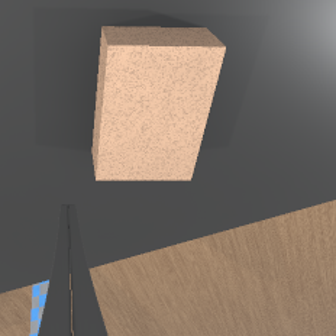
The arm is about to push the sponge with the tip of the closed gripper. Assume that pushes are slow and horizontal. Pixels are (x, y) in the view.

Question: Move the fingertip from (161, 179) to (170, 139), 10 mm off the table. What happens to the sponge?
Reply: It slides, and turns counterclockwise by about 10° (seen from above).
